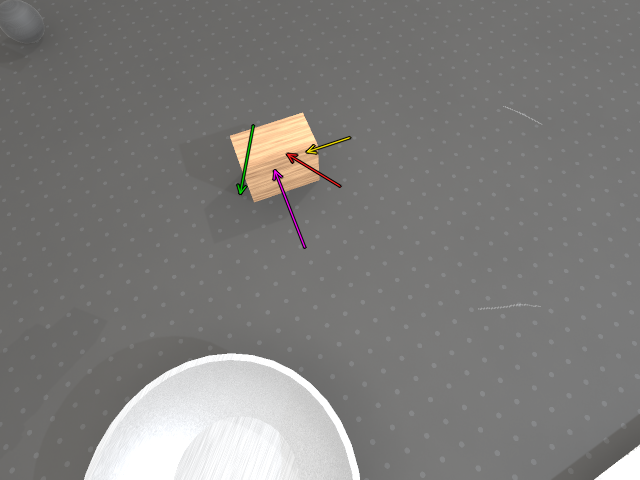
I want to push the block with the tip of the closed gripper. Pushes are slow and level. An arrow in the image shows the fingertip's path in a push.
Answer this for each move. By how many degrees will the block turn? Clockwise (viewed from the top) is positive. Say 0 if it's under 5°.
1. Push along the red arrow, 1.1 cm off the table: -45
